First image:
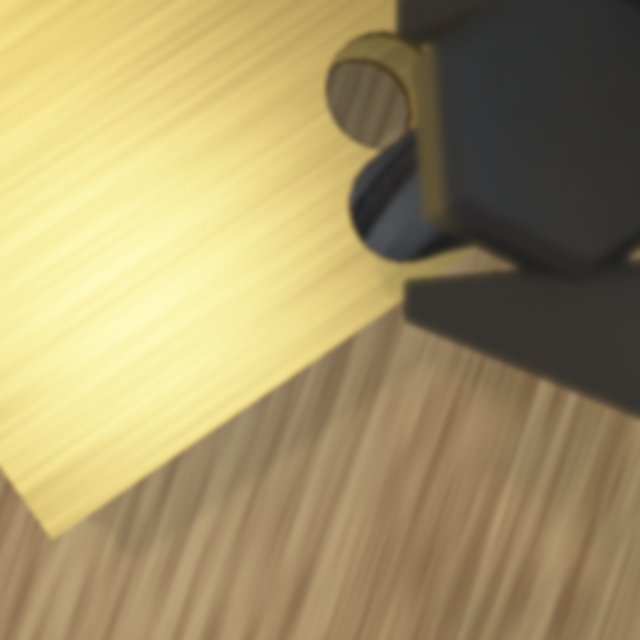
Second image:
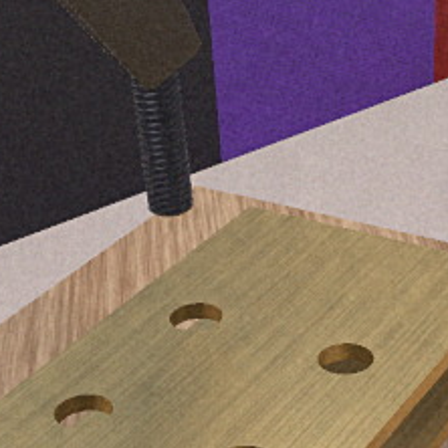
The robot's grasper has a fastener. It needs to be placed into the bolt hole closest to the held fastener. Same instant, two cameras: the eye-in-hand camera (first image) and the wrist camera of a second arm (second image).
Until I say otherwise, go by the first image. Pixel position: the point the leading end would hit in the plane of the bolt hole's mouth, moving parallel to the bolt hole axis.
(371, 218)
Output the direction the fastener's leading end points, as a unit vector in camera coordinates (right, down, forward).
[-0.18, 0.00, 0.98]
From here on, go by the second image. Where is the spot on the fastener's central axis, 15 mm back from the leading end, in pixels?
(160, 125)
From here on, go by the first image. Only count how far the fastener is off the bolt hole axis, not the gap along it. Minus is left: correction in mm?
1.0 mm
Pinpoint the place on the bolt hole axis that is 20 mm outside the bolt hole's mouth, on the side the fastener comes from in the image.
(425, 54)
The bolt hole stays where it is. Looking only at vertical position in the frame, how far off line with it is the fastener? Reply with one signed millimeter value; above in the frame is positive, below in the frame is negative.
-9.9 mm
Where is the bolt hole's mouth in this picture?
(384, 90)
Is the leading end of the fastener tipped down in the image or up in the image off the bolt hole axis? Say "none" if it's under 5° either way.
none
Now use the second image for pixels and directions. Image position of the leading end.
(171, 206)
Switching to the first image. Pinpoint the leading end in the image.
(402, 207)
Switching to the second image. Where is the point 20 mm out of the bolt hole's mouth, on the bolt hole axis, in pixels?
(185, 212)
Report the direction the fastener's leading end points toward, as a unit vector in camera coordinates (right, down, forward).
[0.06, 0.79, 0.62]
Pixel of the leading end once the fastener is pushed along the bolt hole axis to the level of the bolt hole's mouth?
(180, 290)
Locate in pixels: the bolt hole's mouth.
(196, 316)
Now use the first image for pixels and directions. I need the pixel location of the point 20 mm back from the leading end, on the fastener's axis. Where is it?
(463, 177)
